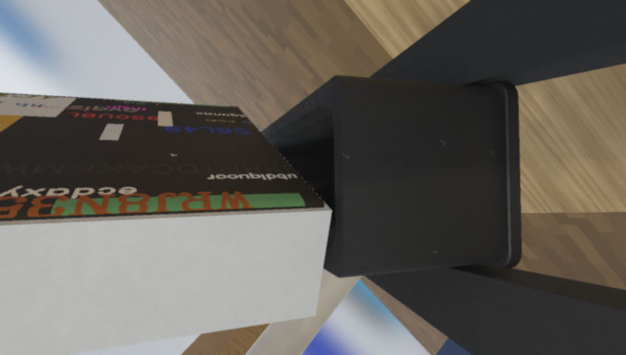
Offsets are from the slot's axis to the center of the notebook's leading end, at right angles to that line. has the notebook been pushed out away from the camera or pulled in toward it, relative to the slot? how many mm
pulled in toward the camera, 8.4 mm
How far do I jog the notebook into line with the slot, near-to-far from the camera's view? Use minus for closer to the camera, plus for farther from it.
+8.4 mm
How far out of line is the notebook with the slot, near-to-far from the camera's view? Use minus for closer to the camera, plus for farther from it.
-8.4 mm
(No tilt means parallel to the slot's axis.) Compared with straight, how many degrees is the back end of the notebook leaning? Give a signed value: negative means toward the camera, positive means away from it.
-3°
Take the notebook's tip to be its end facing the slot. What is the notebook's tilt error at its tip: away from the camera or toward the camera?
The tip is off by 3° away from the camera.
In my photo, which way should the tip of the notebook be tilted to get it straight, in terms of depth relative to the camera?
Toward the camera
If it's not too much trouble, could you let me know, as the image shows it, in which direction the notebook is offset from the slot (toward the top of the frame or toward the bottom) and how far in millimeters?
Toward the top of the frame, 0.8 mm
